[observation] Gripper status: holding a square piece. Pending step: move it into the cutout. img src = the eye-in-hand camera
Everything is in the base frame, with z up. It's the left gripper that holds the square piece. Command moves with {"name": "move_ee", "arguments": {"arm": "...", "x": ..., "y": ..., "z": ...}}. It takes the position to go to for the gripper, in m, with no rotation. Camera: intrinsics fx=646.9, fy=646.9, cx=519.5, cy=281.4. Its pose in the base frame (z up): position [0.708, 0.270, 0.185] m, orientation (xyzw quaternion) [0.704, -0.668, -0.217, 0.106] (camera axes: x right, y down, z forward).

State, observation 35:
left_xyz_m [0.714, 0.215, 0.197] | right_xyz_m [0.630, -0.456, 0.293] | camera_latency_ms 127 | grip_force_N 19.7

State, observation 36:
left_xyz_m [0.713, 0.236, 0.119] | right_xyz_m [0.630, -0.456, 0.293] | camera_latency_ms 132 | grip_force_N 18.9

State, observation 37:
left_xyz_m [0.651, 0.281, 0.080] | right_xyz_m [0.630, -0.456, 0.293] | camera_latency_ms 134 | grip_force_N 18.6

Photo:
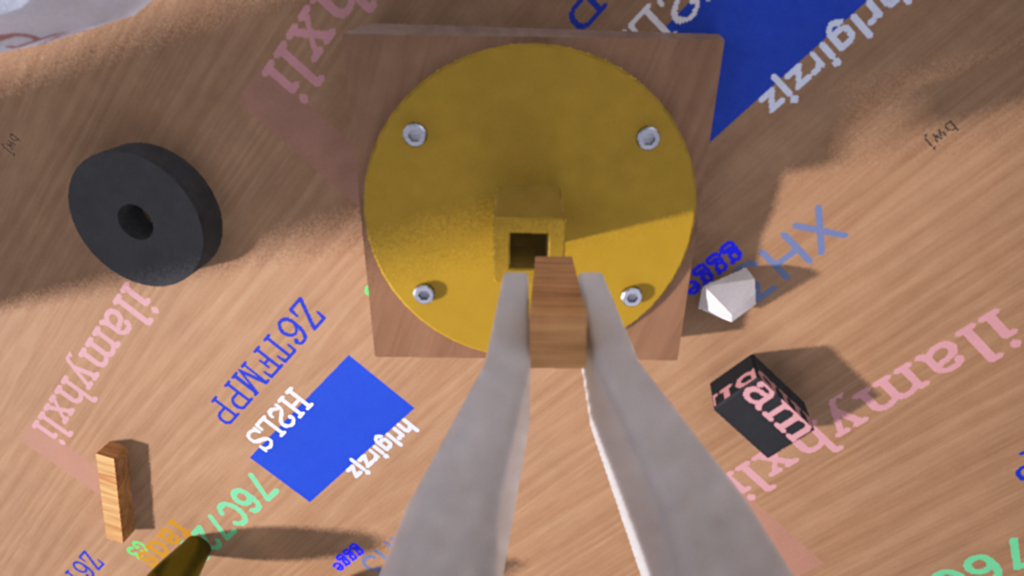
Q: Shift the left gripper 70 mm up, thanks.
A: {"name": "move_ee", "arguments": {"arm": "left", "x": 0.651, "y": 0.281, "z": 0.150}}
